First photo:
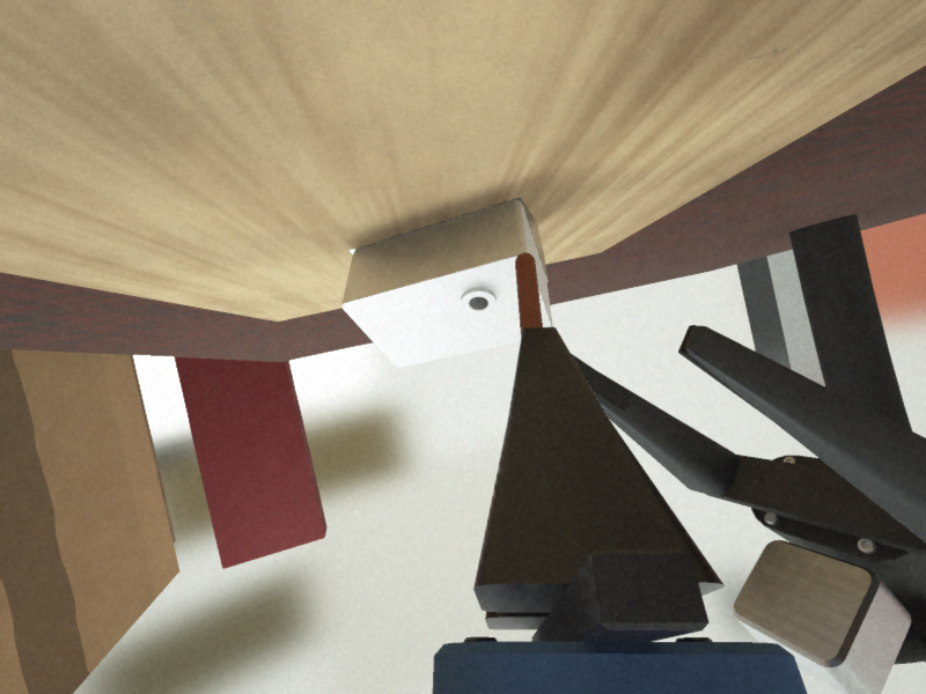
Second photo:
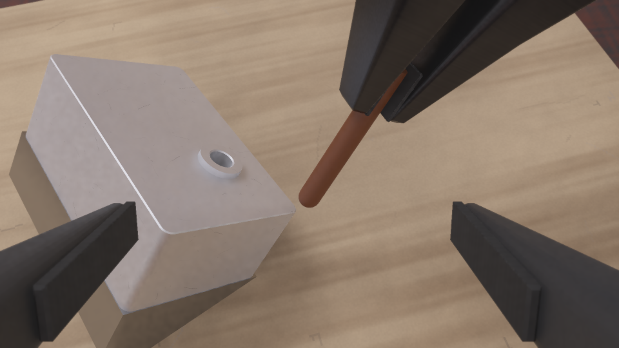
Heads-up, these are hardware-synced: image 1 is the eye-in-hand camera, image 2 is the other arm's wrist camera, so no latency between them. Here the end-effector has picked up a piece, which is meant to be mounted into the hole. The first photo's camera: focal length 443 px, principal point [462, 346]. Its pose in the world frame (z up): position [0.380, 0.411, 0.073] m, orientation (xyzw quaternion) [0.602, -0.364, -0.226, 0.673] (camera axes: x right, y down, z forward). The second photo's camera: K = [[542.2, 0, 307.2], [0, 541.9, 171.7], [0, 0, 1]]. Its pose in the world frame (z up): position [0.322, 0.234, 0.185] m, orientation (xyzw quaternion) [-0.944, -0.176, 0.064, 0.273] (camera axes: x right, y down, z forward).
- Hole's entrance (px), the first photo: [478, 303]
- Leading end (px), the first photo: [524, 256]
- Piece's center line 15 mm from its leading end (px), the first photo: [527, 291]
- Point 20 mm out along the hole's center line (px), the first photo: [479, 349]
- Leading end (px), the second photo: [304, 204]
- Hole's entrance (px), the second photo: [221, 158]
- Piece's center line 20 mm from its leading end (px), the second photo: [339, 151]
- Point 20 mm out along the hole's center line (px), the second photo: [253, 101]
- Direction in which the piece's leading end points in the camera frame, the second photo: [-0.48, 0.74, 0.48]
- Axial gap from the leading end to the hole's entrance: 0.2 mm
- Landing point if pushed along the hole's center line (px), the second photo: [304, 204]
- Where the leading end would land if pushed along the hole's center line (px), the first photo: [524, 255]
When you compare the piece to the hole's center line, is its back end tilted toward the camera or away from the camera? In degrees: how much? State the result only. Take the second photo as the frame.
0.2° toward
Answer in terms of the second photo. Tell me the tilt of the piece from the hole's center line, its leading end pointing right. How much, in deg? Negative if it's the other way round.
0.6
